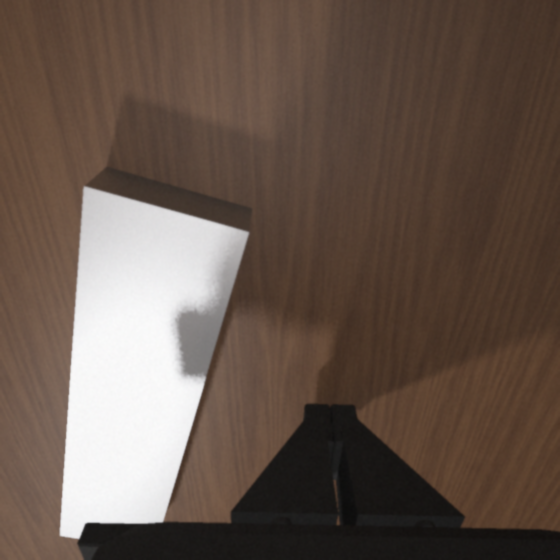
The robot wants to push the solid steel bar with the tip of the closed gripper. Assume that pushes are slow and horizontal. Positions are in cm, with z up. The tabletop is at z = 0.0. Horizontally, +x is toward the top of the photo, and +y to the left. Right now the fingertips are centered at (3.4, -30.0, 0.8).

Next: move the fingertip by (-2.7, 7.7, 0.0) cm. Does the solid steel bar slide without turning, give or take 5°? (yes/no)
no

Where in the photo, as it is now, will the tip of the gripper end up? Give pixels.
(127, 468)

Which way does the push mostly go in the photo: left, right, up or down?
left

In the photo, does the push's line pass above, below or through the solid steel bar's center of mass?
Below it

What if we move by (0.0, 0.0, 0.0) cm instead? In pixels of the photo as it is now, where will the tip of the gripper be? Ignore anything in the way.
(327, 423)

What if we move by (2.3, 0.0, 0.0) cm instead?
(331, 375)
